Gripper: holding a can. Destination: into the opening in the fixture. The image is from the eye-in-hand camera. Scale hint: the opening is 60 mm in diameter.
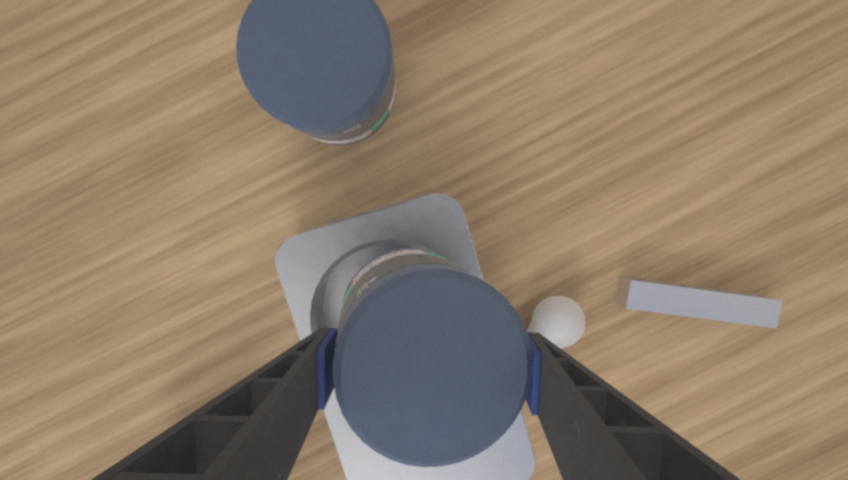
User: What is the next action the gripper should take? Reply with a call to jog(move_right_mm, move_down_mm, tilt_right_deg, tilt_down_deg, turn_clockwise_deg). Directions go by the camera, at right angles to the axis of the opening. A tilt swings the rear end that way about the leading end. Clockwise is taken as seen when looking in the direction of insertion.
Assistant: jog(-7.0, 4.3, -5, 2, 0)
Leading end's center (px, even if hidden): (408, 313)
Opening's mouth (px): (390, 319)
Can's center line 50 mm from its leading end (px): (425, 348)
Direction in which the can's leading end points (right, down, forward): [-0.13, -0.06, 0.99]
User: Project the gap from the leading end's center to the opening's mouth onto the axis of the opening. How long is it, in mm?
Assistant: Can't tell exactly from nearly end-on: roughly 5 to 27 mm. A side view would settle it.
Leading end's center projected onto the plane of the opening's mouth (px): (408, 308)
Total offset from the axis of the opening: 8.2 mm
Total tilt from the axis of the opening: 6 degrees
